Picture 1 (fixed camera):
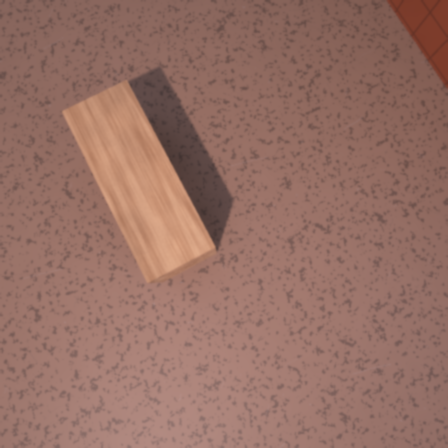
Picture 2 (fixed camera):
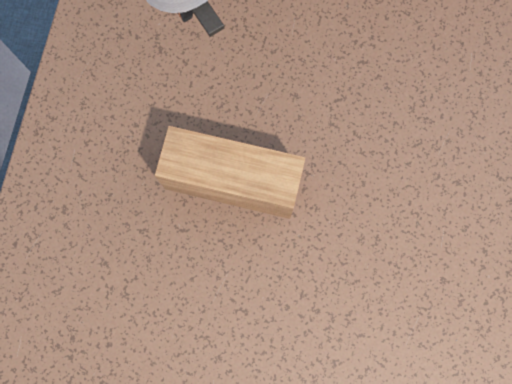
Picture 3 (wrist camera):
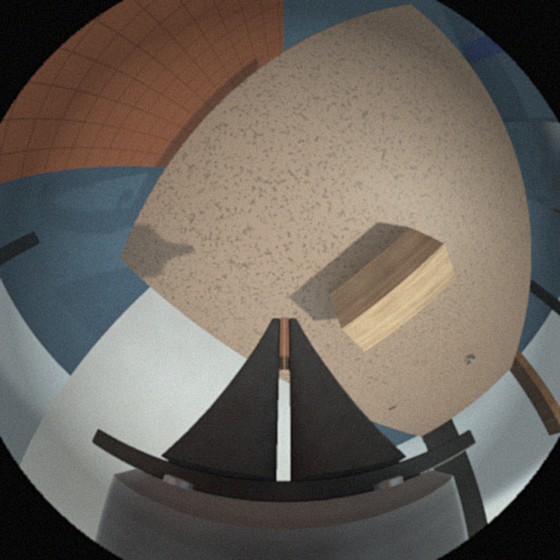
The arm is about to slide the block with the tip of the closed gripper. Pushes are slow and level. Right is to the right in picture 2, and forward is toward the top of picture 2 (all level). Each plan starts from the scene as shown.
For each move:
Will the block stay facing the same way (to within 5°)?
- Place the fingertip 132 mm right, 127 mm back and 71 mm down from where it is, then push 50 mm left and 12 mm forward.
Yes.
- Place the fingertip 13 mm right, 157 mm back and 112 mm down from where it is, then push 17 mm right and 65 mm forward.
No.
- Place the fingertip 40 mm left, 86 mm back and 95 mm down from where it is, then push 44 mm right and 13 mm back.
Yes.
